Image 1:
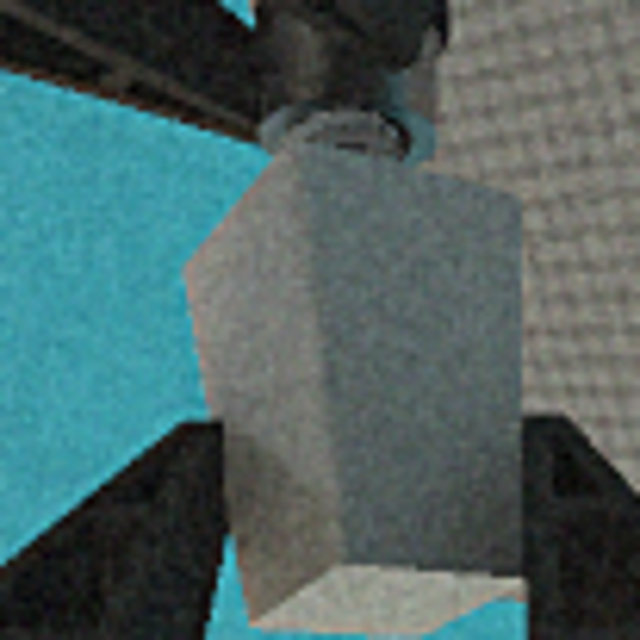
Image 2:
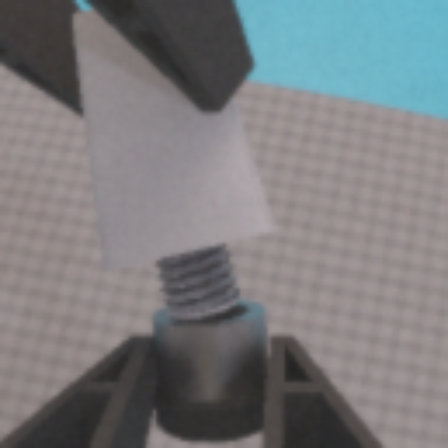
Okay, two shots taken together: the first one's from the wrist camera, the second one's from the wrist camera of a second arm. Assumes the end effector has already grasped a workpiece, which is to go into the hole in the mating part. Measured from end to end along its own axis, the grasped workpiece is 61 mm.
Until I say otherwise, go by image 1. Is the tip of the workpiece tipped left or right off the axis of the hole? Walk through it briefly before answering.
Tip at [339, 143]
50 mm back along its center line: [374, 510]
If it were straight, that would be at [331, 527]
The difference has a component of 42.6 px right
At about 8.74 px/mm, that's 42.6 / 8.74 = 4.9 mm
Its rear end leans asin(4.9 / 50) = 6° that way, so its tip points left
Final answer: left
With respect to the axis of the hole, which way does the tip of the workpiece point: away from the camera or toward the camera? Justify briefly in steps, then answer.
If it were straight, the workpiece would be seen about 62° from end-on
It's seen about 55° from end-on
Its rear end leans 62 - 55 = 7° toward the camera, so its tip points away from the camera
Final answer: away
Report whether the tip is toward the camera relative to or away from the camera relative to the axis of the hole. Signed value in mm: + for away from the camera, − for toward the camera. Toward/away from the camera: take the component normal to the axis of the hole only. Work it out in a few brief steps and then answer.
Image 1: tip at [339, 143], hole at [348, 140]
Image 2: tip at [204, 307], hole at [208, 311]
Let g be the gap along the axis, d the offset away from image 1's camera, and s the offset to the right in image 1
s ≈ -1.1 mm
In image 1 it looks 0.4 mm out along the axis: 0.88 g + 0.47 d = 0.4
In image 2 it looks -0.8 mm across the axis (right is positive): 0.86 d - 0.51 s = -0.8
Solving: g = 1.3 mm, d = -1.6 mm
Final answer: -1.6
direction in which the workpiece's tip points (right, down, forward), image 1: [-0.12, -0.92, 0.38]
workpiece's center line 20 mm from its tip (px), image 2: [181, 211]
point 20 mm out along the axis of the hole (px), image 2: [202, 214]
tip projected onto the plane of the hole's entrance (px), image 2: [204, 314]
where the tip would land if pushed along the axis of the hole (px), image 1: [340, 134]
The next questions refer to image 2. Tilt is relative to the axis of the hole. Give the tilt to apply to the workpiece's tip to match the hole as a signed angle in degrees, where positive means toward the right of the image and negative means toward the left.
-9°
